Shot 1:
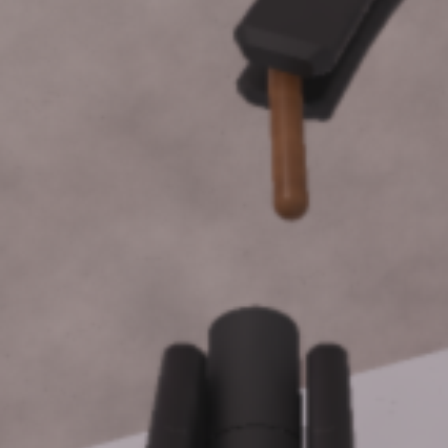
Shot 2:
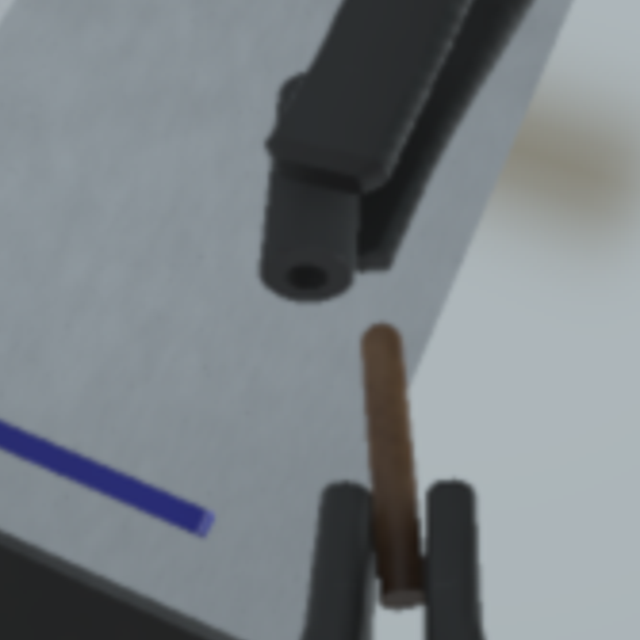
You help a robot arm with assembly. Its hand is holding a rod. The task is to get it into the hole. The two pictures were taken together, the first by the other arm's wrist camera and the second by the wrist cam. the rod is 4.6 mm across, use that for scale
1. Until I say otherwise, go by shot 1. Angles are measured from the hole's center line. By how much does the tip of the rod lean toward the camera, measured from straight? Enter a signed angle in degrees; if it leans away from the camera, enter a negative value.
-5.3°
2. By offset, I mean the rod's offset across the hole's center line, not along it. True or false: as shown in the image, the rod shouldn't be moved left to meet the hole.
False
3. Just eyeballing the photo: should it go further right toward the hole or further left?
It should go further left.
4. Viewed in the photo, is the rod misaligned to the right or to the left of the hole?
Right
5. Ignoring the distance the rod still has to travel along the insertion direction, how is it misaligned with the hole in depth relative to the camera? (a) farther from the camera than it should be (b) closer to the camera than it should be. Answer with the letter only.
b
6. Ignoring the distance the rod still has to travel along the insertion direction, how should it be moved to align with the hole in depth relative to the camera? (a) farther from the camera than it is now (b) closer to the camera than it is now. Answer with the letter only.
a
